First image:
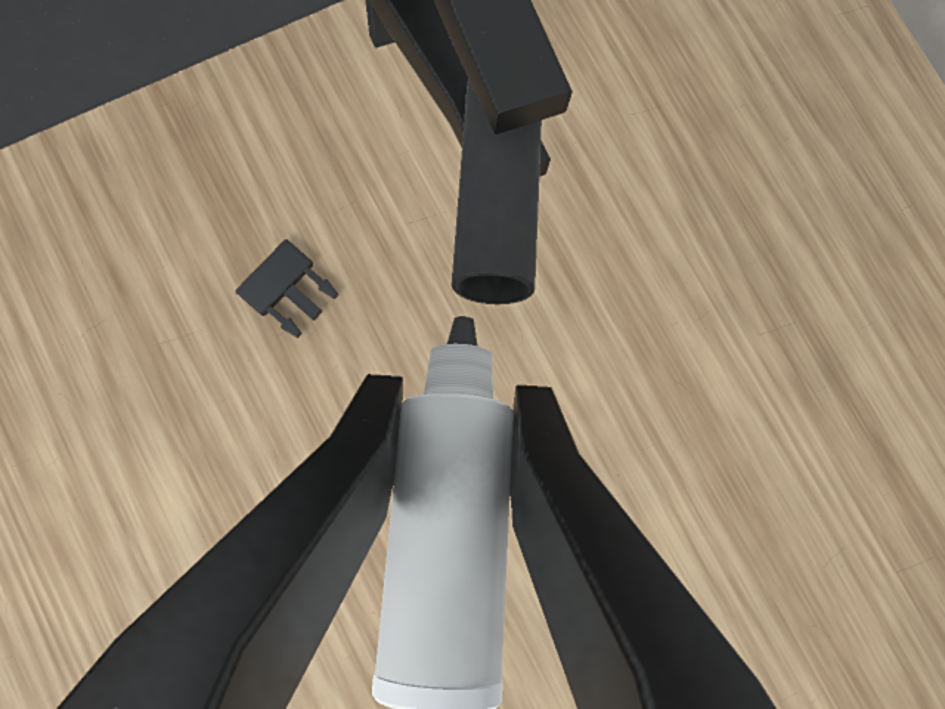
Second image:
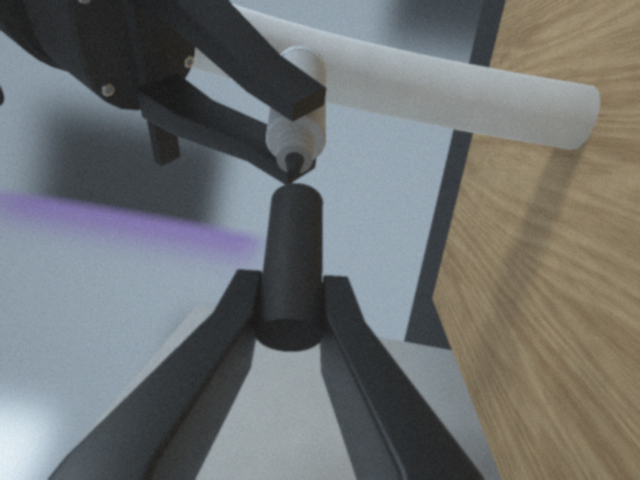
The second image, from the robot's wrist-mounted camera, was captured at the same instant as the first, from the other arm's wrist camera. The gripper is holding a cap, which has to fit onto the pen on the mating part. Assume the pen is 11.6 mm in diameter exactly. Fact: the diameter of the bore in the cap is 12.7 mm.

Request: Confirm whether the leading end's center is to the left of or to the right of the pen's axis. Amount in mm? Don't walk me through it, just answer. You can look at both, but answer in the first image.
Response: 5 mm right
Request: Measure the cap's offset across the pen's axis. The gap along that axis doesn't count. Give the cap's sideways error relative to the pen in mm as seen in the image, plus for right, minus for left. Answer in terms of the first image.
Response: +5 mm
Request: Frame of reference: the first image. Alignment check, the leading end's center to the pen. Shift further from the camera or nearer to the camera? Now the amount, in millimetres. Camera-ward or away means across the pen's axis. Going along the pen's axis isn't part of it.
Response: 2 mm nearer
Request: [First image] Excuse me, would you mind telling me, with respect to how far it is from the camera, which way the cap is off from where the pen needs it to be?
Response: Too far from the camera
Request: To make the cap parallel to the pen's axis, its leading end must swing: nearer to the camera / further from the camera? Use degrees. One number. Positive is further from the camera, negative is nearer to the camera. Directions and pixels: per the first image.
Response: 0
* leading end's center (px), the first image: (492, 289)
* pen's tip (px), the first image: (463, 319)
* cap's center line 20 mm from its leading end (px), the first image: (498, 189)
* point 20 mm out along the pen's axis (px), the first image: (471, 214)
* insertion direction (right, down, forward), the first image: [-0.06, 0.95, -0.29]
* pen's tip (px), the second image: (293, 173)
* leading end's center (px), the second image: (297, 201)
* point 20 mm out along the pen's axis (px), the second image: (290, 224)
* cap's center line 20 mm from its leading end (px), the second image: (293, 257)
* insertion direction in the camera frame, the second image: [0.01, -0.75, 0.66]
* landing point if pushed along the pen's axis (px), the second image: (298, 186)
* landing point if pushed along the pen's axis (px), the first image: (490, 325)
